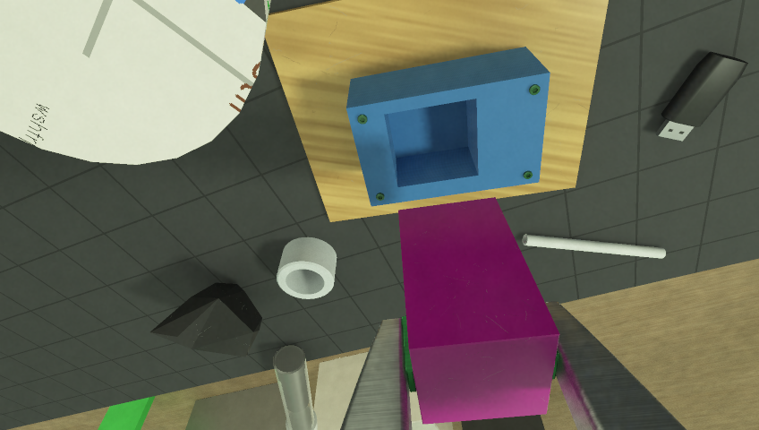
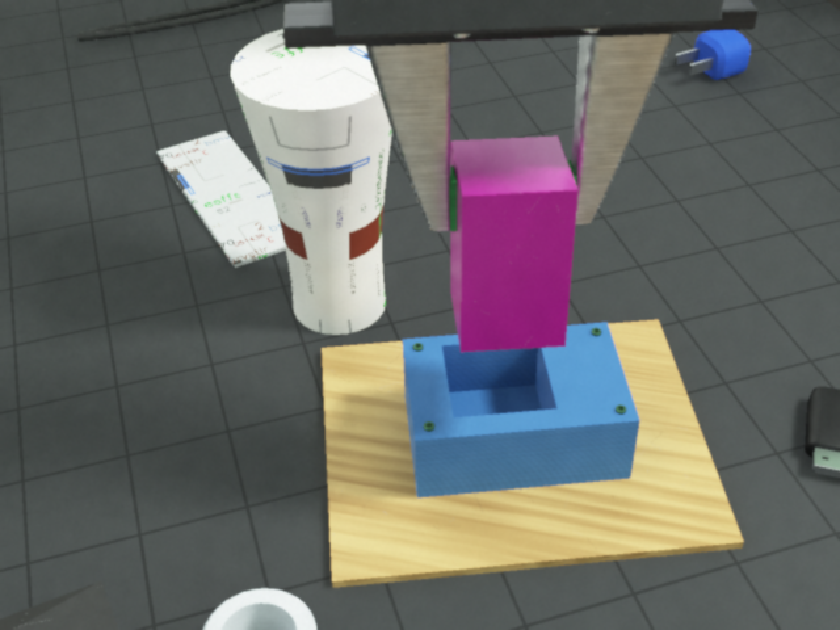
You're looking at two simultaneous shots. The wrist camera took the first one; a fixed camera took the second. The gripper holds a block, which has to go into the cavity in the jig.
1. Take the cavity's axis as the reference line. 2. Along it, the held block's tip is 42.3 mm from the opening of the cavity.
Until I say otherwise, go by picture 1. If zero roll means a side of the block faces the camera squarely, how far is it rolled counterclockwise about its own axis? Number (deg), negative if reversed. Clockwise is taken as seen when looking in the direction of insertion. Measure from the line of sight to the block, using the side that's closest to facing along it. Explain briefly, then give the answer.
Across its tip, its midline runs from (403,246) to (494,235)
Square to the camera, that would run from (404,250) to (494,230)
So it's rolled about 7° clockwise
Answer: -7
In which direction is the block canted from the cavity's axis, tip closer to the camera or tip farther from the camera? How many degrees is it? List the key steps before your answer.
Tip at (448,240)
50 mm back along its center line: (477,359)
If it were straight, that would be at (474,369)
The difference has a component of 8.8 px closer to the camera
At about 1.91 px/mm, that's 8.8 / 1.91 = 4.6 mm
Its tail end leans asin(4.6 / 50) = 5° that way, so its tip points farther from the camera
Answer: 5° farther
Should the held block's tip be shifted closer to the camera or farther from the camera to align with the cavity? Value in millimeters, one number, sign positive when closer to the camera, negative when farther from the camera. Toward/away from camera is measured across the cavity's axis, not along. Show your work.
Picture 1: tip at (448,240), cavity at (433,146)
Picture 2: tip at (506,318), cavity at (497,376)
Let g be the gap along the axis, d the offset away from picture 1's camera, and s the offset to the right in picture 1
s ≈ -1.8 mm
In picture 1 it looks 34.7 mm out along the axis: 0.52 g + 0.86 d + 0.01 s = 34.7
In picture 2 it looks 19.0 mm out along the axis: 0.7 g - 0.69 d + 0.18 s = 19.0
Solving: g = 42.2 mm, d = 14.8 mm
Answer: +14.8
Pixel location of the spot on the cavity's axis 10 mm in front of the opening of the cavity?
(436,159)
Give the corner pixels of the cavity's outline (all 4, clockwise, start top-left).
(384,114), (476,98), (478,175), (397,187)
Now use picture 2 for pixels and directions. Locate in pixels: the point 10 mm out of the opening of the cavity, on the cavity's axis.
(498,356)
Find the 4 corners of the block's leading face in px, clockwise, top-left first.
(450,291), (548,286), (565,346), (460,352)
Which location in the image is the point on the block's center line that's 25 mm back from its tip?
(508,254)
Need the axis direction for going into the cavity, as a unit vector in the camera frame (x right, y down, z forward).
[0.02, 0.74, 0.67]
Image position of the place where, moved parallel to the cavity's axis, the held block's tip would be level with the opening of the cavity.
(502,406)
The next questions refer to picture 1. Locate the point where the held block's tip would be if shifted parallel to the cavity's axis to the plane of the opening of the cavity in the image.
(435,175)
